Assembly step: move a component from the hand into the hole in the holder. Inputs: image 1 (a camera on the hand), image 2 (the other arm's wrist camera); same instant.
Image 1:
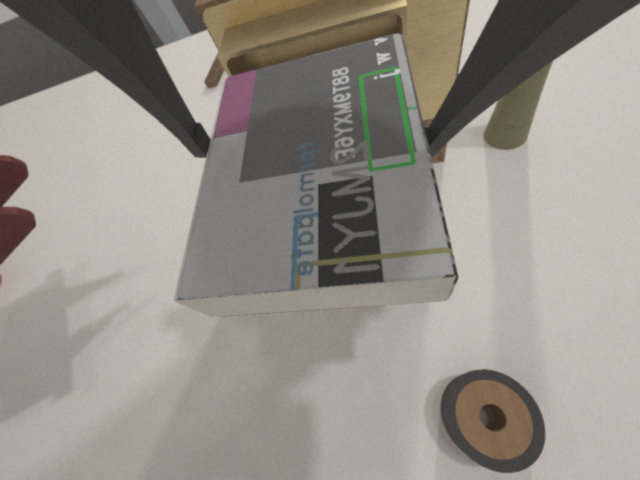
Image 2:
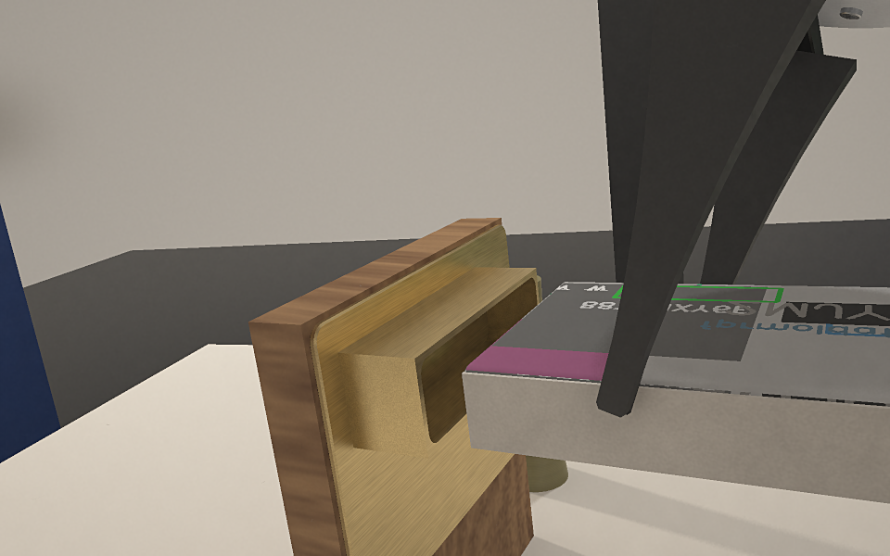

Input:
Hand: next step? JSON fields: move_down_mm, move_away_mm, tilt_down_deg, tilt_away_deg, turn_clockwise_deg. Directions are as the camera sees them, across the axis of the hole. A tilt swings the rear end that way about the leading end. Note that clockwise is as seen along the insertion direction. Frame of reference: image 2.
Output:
{"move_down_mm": -0.4, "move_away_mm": -0.2, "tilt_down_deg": 0, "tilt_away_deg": 0, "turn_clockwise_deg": 0}

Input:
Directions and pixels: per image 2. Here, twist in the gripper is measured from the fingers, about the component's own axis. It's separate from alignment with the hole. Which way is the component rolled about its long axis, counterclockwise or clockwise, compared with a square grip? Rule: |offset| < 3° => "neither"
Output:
Counterclockwise
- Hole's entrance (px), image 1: (314, 63)
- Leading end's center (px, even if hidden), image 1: (314, 80)
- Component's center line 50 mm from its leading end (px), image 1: (313, 172)
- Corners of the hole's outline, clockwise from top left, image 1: (223, 60), (402, 11), (402, 67), (246, 103)
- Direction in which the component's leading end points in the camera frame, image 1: [0.00, -0.88, 0.47]
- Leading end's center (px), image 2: (525, 353)
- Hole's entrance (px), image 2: (489, 350)
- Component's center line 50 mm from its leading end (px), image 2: (717, 366)
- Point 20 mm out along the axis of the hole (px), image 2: (557, 354)
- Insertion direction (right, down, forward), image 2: [-0.88, -0.02, 0.47]
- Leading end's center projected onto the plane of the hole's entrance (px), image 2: (489, 351)
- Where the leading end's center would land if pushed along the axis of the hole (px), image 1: (314, 64)
